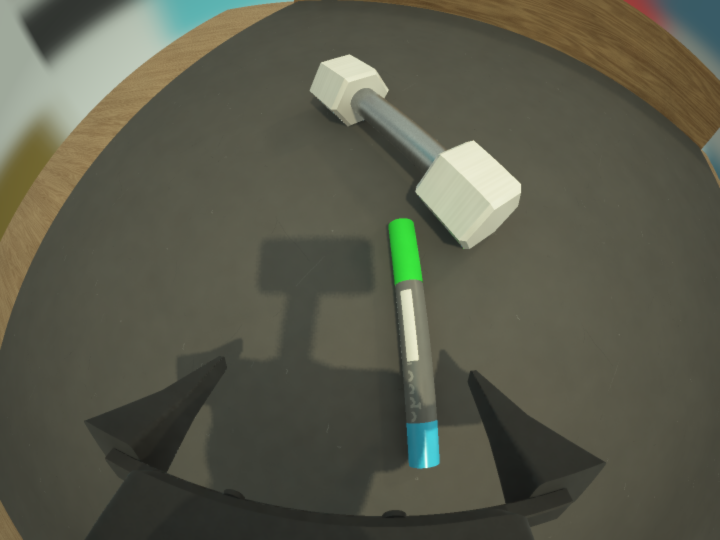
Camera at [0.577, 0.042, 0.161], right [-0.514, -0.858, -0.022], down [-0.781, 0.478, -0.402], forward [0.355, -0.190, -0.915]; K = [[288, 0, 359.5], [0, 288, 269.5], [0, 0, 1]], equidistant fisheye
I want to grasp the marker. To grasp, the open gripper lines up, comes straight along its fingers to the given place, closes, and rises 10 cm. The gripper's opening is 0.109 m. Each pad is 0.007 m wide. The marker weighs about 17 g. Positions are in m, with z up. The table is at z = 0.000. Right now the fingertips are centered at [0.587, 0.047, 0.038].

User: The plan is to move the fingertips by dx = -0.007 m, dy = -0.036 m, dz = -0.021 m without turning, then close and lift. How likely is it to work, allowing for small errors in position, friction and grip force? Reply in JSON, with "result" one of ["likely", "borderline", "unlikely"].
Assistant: {"result": "borderline"}

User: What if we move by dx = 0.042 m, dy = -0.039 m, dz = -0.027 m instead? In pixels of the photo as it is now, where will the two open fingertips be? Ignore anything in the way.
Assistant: [276, 273] and [462, 280]

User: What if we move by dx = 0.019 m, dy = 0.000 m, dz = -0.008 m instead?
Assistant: [219, 331] and [441, 344]

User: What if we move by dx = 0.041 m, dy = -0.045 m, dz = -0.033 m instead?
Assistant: [289, 273] and [467, 280]
